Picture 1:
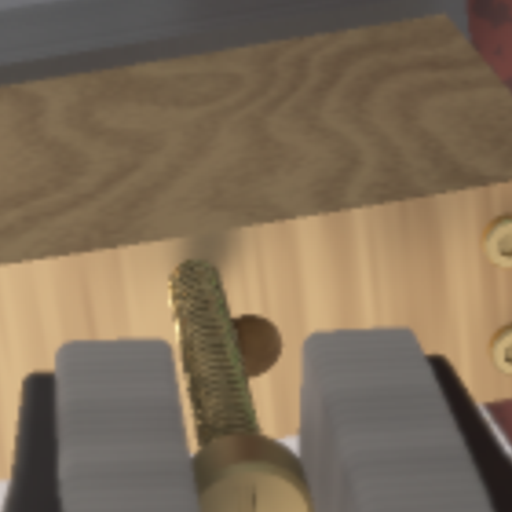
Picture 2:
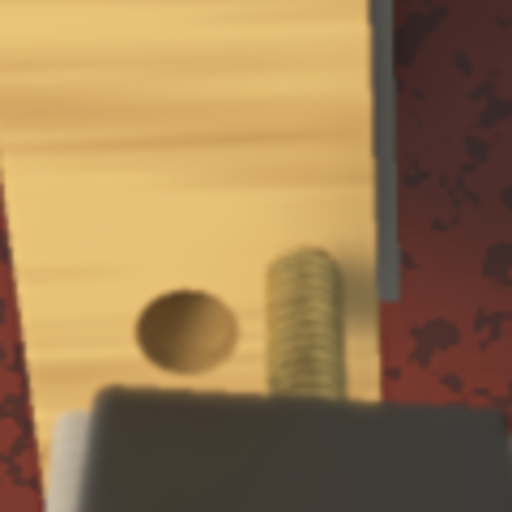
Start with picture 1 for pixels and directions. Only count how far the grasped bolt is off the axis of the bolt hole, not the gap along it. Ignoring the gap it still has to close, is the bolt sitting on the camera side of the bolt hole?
Yes
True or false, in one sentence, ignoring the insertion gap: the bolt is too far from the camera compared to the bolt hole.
False, it is not too far from the camera.
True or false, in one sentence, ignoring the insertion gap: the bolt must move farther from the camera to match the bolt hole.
True, it must move farther from the camera.
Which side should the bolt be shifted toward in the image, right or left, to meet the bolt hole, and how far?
Right, 2.7 mm
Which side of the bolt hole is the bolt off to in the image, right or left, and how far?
Left, 2.7 mm
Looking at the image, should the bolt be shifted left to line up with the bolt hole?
No
